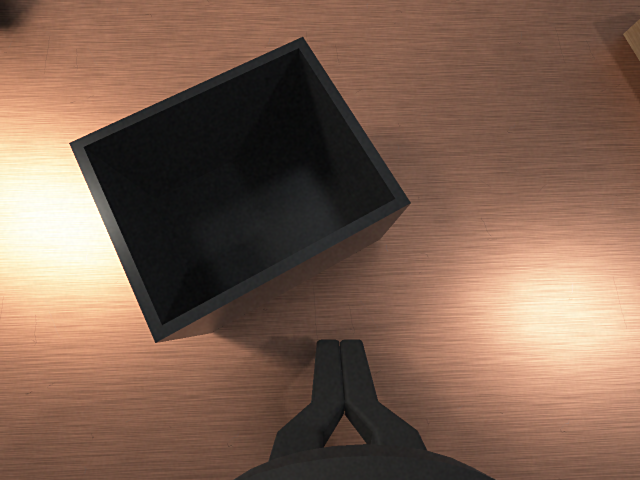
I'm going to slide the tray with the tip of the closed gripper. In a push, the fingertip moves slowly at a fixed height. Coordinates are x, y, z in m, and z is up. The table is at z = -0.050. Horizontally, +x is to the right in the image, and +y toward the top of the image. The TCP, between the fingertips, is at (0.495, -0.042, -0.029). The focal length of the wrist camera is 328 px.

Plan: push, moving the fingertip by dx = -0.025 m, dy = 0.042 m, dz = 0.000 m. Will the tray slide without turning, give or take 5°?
Yes.

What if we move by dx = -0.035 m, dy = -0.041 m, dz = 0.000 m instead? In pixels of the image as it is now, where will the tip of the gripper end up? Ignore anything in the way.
(252, 457)

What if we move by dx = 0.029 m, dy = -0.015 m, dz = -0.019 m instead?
(397, 378)

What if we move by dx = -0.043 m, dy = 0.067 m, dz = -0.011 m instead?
(249, 205)
